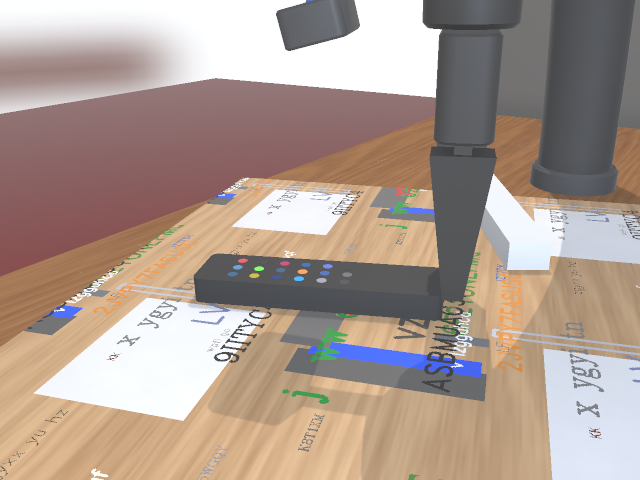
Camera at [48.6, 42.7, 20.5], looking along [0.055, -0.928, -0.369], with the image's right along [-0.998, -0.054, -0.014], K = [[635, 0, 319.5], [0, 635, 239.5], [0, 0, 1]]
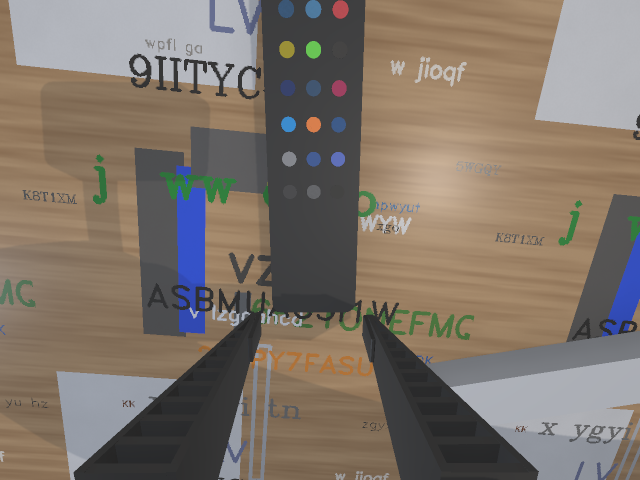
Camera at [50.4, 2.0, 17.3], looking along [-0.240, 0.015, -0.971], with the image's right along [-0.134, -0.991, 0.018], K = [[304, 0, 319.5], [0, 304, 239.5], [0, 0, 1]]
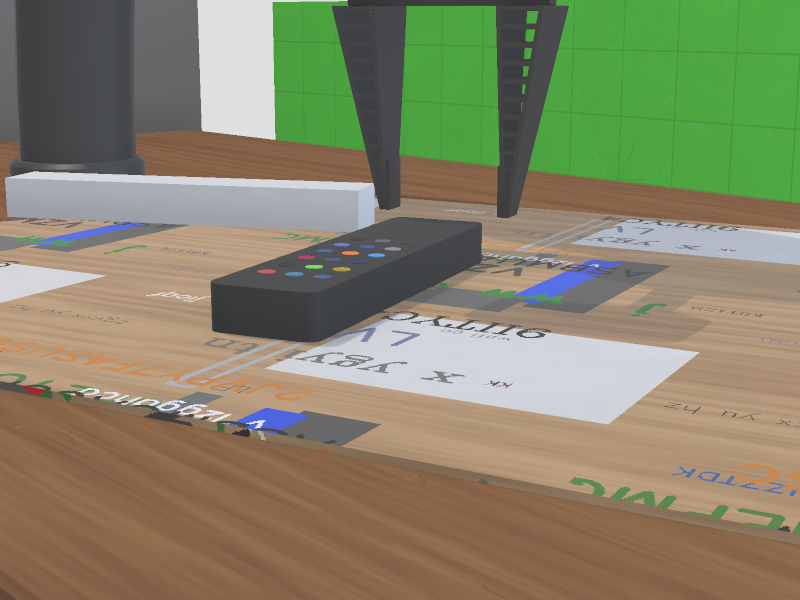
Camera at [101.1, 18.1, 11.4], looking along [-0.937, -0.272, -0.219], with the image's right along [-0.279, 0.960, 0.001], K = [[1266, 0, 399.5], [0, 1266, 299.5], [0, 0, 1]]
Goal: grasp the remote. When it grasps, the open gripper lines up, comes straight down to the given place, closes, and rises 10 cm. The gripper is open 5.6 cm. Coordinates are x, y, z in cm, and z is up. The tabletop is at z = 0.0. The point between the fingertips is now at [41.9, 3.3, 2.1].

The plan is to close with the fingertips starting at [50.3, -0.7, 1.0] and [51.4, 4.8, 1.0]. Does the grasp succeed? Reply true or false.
true
